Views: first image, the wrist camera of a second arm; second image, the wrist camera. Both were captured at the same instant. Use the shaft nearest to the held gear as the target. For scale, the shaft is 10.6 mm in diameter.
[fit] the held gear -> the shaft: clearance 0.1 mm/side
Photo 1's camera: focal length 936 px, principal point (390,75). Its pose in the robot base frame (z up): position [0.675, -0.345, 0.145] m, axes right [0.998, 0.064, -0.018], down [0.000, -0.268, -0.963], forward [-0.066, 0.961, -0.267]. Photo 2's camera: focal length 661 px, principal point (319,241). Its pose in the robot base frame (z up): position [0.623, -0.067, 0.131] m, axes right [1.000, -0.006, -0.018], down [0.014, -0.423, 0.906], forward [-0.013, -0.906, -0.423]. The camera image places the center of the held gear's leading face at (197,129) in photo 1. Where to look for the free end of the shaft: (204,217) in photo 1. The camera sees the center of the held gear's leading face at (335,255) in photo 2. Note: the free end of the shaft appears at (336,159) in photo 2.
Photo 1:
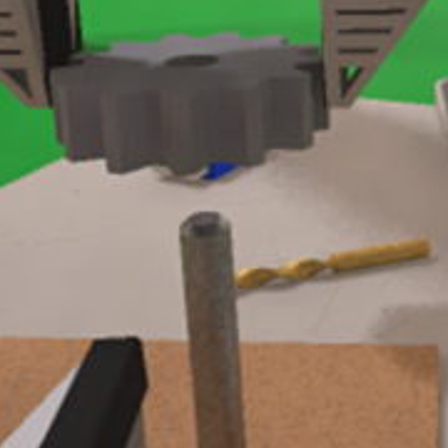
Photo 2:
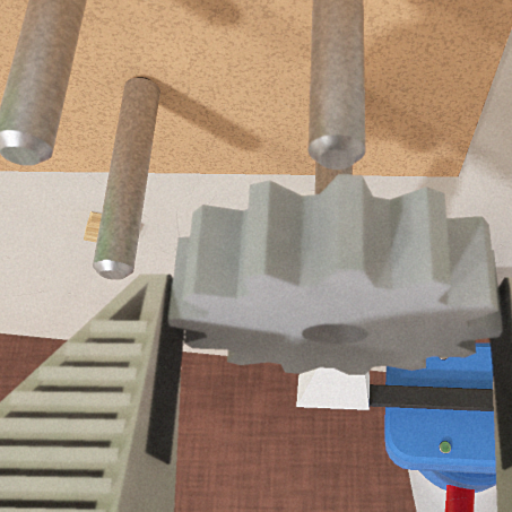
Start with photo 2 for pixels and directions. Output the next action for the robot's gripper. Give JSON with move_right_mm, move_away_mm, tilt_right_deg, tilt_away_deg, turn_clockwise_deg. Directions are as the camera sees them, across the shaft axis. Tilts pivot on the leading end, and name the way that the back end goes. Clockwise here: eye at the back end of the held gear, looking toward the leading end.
{"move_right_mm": 0.1, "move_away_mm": 0.0, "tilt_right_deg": 0, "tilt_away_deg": 1, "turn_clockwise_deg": 0}
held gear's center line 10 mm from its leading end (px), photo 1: (193,80)
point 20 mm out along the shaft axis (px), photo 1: (197,125)
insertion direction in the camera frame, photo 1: [0.02, 0.96, 0.27]
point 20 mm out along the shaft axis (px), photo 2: (335,259)
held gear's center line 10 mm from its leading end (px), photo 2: (335,310)
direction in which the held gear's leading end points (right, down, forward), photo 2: [0.02, -0.90, 0.43]
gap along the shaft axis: 19 mm
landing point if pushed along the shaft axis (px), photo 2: (336,159)
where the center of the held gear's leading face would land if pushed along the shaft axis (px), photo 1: (204,217)
